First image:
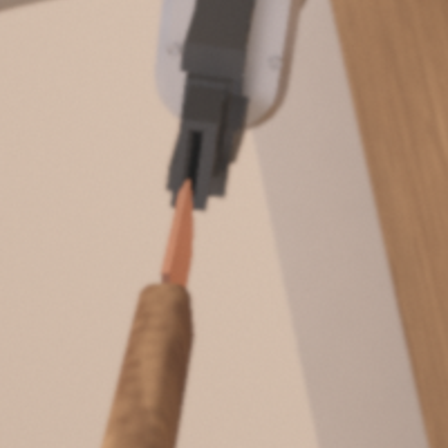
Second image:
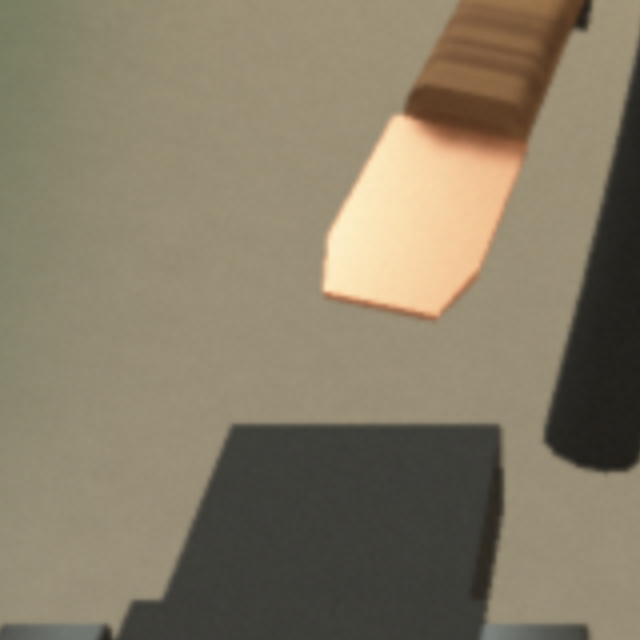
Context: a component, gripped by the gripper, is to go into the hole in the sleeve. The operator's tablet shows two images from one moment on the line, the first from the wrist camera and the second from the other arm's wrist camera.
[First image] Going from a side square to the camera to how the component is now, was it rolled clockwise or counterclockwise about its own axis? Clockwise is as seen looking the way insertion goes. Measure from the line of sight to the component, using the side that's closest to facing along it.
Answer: Counterclockwise
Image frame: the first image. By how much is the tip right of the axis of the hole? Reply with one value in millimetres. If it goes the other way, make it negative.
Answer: 1.0
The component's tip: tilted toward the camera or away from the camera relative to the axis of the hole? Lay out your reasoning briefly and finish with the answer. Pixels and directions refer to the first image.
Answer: Tip at (190, 203)
50 mm back along its center line: (151, 392)
If it were straight, that would be at (153, 366)
The difference has a component of 27.4 px away from the camera
At about 5.46 px/mm, that's 27.4 / 5.46 = 5.0 mm
Its rear end leans asin(5.0 / 50) = 6° that way, so its tip points toward the camera
So: Toward
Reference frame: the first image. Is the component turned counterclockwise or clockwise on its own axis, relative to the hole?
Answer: Counterclockwise
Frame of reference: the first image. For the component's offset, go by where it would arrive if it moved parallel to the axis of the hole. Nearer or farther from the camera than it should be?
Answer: nearer
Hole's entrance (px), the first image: (193, 166)
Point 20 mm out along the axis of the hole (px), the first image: (183, 211)
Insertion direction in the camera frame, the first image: [-0.06, -0.32, 0.95]
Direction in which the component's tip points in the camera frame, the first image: [-0.04, -0.41, 0.91]
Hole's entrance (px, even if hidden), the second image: (369, 465)
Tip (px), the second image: (379, 306)
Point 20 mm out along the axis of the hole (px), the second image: (411, 313)
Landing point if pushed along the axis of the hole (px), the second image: (327, 478)
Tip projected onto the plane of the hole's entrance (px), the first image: (201, 152)
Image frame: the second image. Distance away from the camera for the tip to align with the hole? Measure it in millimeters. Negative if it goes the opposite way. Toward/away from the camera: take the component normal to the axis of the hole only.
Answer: -2.3
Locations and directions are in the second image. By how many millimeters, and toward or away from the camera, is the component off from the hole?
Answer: 2.3 mm away from the camera.
